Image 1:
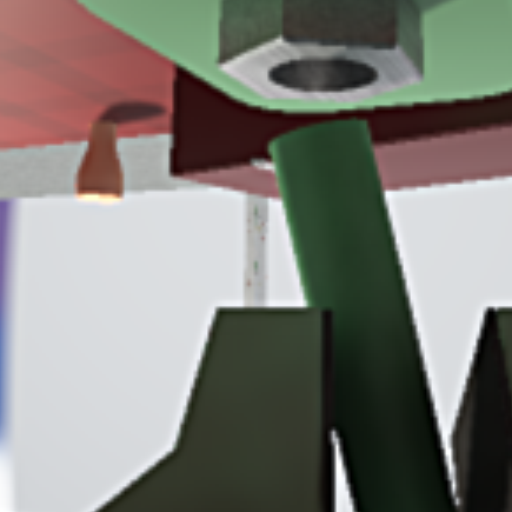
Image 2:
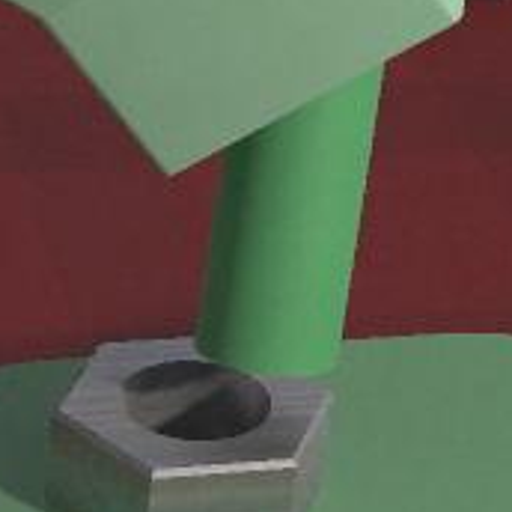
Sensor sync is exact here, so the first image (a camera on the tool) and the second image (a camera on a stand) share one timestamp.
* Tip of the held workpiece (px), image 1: (318, 135)
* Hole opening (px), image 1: (323, 76)
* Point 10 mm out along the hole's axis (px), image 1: (322, 184)
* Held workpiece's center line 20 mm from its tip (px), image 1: (367, 343)
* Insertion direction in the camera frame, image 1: [0.01, -0.98, 0.21]
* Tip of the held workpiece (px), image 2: (265, 352)
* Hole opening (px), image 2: (195, 399)
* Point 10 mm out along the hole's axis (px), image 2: (208, 268)
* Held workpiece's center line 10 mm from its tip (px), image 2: (288, 206)
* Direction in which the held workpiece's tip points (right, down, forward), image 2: [-0.17, 0.98, 0.14]
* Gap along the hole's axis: 4.4 mm
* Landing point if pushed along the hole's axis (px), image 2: (259, 410)
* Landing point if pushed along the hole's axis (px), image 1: (318, 90)
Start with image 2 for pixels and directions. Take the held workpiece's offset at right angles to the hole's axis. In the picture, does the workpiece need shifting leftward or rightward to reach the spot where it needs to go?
It needs shifting leftward.
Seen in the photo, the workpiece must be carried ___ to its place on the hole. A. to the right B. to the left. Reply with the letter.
B
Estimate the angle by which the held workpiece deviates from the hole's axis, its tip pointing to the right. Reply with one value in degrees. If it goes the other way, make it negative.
-3
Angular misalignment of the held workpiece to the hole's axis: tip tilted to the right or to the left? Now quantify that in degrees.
3° left
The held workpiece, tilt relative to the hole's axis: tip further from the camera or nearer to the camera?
Nearer
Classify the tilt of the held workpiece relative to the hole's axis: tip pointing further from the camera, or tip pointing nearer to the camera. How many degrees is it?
13° nearer
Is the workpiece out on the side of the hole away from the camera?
No
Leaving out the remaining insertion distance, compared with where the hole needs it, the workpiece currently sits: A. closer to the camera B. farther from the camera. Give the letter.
A
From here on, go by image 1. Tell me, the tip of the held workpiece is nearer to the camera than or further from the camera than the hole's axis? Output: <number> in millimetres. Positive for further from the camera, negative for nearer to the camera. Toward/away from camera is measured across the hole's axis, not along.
4.3
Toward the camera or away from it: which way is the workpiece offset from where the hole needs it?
Away
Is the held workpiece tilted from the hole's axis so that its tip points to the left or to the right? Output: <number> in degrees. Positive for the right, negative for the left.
-13
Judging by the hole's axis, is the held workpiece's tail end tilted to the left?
No
